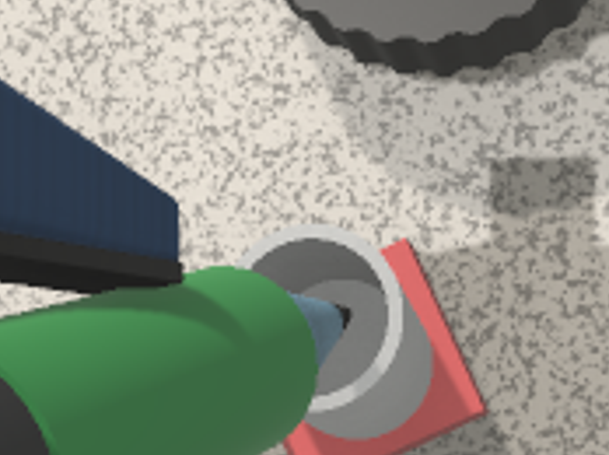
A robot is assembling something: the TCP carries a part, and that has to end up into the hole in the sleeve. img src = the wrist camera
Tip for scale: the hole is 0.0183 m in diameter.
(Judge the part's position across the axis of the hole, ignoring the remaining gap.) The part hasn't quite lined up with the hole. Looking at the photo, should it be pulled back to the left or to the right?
It should be pulled back to the left.
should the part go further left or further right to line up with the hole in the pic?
further left
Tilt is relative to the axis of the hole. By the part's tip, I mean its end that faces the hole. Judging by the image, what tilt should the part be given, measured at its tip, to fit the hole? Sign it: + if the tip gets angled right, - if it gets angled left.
-9°
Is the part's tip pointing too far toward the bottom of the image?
No
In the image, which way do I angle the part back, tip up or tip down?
Tip down
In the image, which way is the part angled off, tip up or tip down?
Tip up
